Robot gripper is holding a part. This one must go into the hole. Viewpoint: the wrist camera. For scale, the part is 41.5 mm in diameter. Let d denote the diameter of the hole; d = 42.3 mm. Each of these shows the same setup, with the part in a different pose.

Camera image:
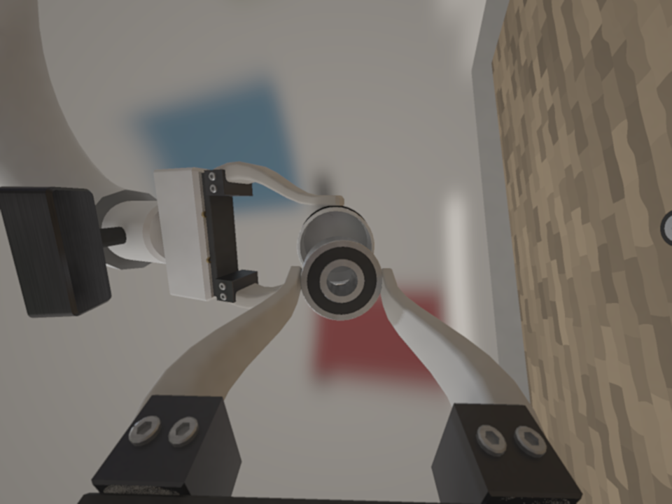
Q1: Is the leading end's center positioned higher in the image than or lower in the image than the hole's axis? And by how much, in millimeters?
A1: lower, 13.5 mm

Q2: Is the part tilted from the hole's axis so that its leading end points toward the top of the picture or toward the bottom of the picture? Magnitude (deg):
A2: down, 2.1°

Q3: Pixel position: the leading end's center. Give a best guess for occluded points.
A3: (338, 271)

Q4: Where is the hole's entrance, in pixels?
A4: (335, 247)

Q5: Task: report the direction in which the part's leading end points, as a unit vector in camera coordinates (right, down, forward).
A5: [-0.09, -0.16, 0.98]

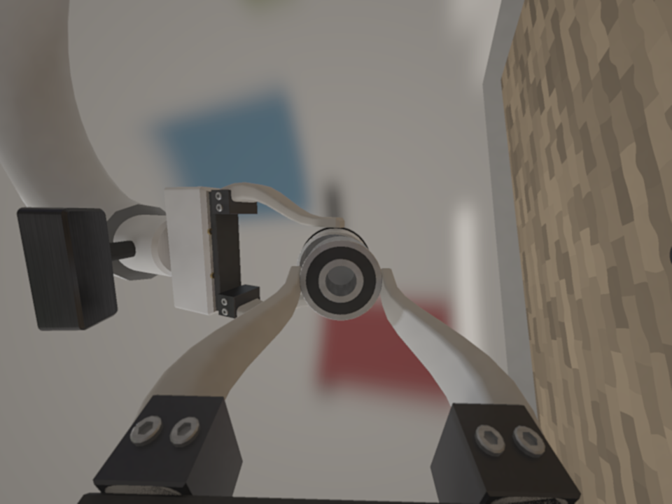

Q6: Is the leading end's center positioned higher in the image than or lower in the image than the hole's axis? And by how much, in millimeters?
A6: lower, 0.3 mm

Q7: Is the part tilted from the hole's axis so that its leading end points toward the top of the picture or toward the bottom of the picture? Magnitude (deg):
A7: down, 0.8°

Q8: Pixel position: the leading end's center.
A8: (340, 271)

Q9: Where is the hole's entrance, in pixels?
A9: (334, 269)

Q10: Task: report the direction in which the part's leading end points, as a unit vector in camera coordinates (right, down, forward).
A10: [-0.01, -0.15, 0.99]

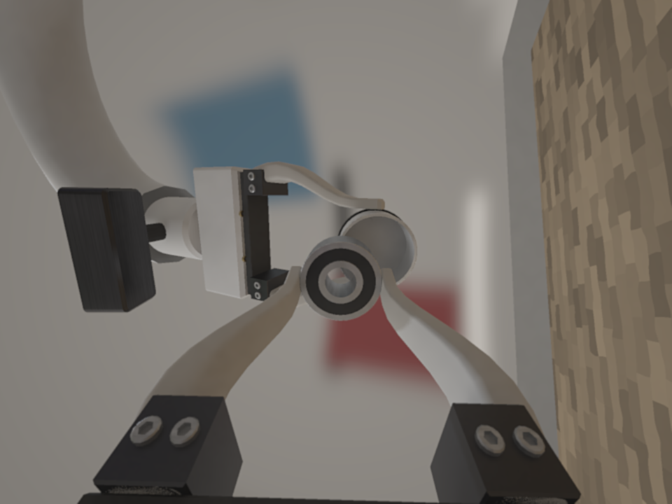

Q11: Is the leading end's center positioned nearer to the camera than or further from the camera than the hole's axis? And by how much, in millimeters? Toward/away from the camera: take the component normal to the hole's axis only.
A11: further, 7.8 mm

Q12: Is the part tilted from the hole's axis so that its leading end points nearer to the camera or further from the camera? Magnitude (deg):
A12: further, 0.4°

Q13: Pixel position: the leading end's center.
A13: (341, 270)

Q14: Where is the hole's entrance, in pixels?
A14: (376, 253)

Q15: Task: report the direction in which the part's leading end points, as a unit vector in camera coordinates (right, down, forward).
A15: [0.01, -0.21, 0.98]

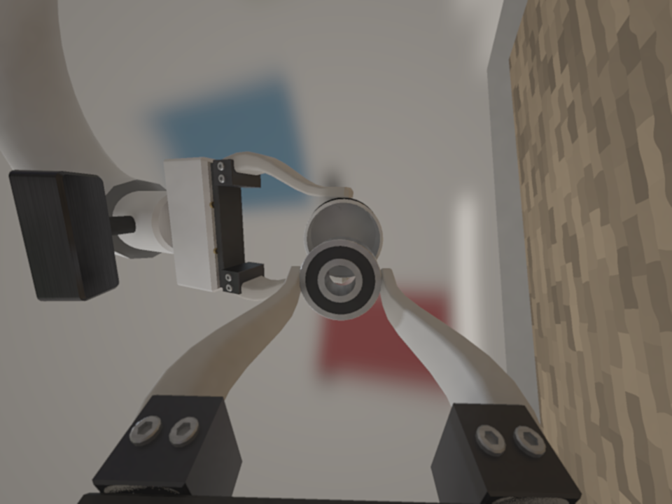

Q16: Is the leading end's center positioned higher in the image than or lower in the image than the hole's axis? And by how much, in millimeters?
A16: lower, 18.5 mm

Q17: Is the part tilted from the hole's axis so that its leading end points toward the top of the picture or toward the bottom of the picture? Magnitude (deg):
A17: down, 3.9°

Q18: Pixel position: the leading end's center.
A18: (342, 272)

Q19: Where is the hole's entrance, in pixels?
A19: (343, 240)

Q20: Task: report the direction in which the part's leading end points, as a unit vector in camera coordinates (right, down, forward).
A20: [0.07, -0.13, 0.99]

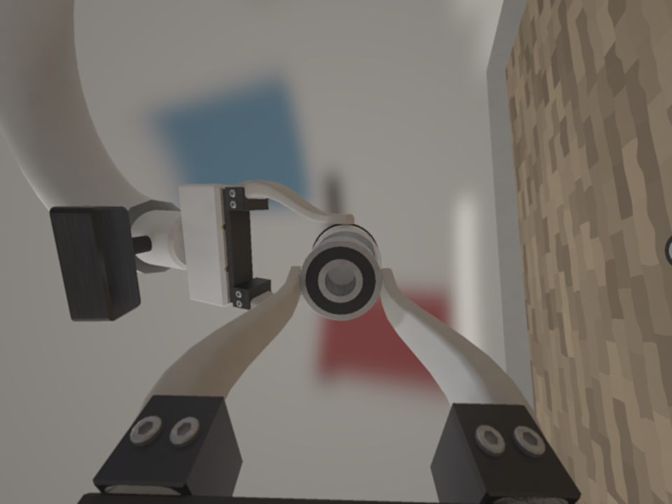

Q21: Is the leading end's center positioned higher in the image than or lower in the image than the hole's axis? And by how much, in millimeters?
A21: lower, 1.1 mm

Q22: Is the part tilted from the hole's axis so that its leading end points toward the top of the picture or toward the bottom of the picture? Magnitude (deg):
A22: down, 2.6°

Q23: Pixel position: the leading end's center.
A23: (341, 271)

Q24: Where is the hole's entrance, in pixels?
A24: (345, 264)

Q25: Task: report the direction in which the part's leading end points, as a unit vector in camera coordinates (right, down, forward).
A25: [0.04, -0.15, 0.99]

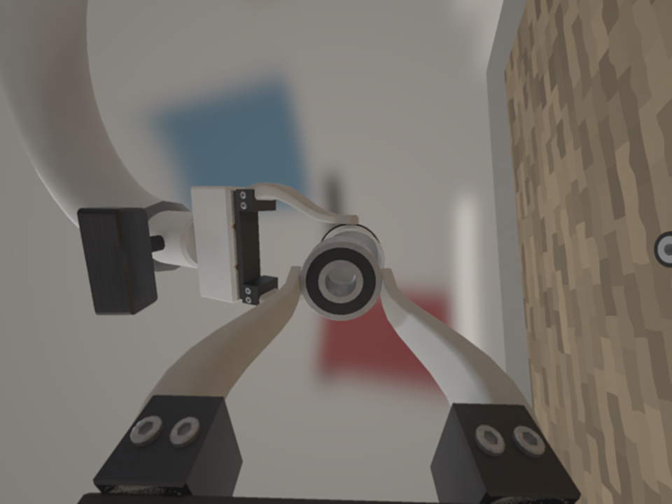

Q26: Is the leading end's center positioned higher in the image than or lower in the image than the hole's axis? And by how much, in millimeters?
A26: higher, 0.1 mm

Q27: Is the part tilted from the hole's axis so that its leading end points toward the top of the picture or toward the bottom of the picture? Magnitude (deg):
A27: down, 0.8°

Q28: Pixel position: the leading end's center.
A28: (341, 271)

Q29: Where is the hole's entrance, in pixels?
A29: (350, 261)

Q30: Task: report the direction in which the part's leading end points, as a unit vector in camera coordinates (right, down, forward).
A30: [0.01, -0.18, 0.98]

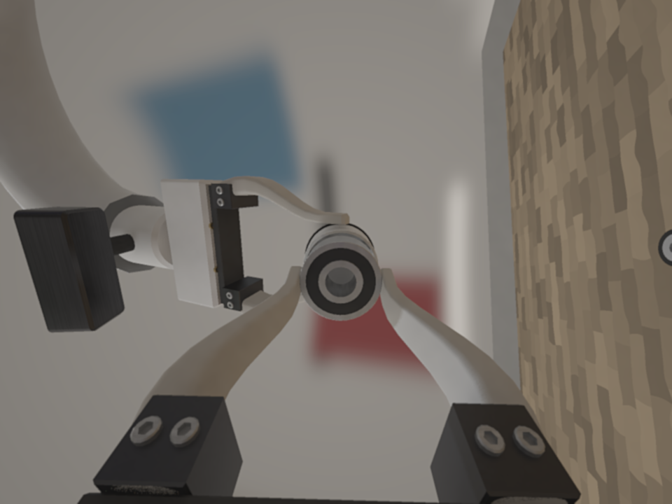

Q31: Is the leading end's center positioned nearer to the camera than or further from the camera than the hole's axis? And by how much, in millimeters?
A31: further, 0.2 mm

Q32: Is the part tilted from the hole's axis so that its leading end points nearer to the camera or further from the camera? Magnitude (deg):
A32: further, 3.3°

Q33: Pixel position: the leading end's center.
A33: (341, 271)

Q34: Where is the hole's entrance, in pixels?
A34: (340, 267)

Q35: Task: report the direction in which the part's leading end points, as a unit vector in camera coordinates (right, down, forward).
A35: [0.01, -0.20, 0.98]

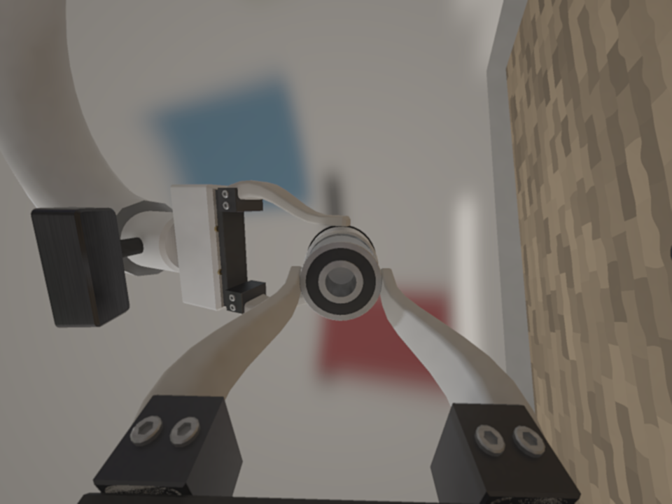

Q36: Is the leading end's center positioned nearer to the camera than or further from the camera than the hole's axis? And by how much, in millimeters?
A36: 0.0 mm

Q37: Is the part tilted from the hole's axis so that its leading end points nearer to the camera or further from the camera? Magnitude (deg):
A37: 0.0°

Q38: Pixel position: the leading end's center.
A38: (341, 271)

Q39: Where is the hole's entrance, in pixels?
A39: (341, 267)

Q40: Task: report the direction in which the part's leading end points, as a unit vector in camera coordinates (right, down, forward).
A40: [0.01, -0.20, 0.98]
